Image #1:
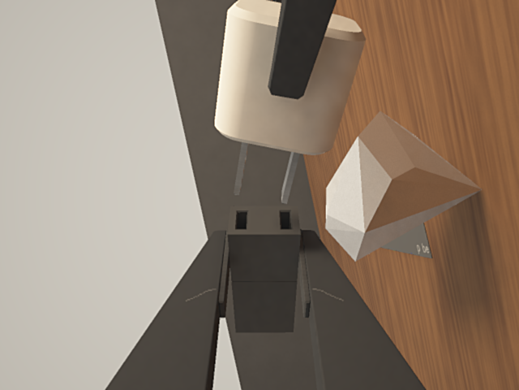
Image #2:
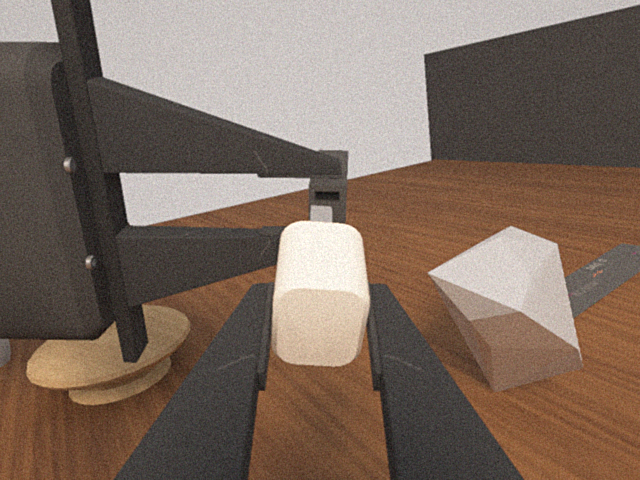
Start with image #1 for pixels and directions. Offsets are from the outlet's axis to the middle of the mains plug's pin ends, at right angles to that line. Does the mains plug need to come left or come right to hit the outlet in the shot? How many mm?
Right, 0.8 mm
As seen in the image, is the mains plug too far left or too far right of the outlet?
Too far left
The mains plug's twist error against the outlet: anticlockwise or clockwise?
The twist error is clockwise.
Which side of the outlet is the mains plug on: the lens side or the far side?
the lens side
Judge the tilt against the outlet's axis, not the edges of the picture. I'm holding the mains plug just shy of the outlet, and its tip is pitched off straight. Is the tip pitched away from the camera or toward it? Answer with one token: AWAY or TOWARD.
TOWARD
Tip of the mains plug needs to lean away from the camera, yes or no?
Yes
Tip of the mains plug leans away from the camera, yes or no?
No
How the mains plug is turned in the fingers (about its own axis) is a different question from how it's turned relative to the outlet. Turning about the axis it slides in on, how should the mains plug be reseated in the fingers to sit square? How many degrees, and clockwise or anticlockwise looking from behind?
5 degrees anticlockwise
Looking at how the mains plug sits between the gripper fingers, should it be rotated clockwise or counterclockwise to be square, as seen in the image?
Counterclockwise
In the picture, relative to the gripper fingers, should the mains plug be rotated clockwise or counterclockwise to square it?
It should be rotated counterclockwise.
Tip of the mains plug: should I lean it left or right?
Right.
